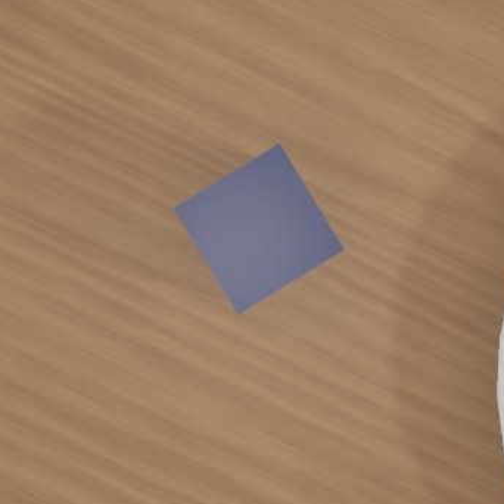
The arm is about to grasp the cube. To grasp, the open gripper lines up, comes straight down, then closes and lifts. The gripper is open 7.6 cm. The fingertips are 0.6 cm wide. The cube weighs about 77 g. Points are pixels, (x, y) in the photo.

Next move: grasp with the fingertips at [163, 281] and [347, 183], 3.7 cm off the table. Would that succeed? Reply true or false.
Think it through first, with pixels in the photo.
Way in: clear.
The fingers overlap it by 0.7 cm from their tips.
Width at the pads: 4.4 cm
Once gripped, the pads press on it head-on.
Weight: about 77 g
Center of mass: [256, 231], 0.1 cm horizontally from the middle of where it's gripped
The pads can hold that.
Answer: true
